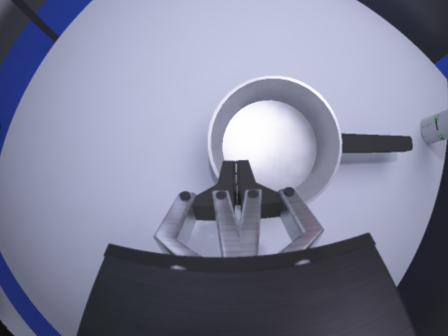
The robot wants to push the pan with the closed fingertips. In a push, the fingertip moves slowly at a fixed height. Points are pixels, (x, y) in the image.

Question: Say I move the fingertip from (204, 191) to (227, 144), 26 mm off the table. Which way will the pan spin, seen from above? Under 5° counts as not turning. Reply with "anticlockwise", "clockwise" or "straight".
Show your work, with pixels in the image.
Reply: In the image, it goes mostly up.
The center of mass is at (281, 144).
The push's line passes left of the center of mass.
Pushing up, left of the center of mass, turns it clockwise.
Answer: clockwise
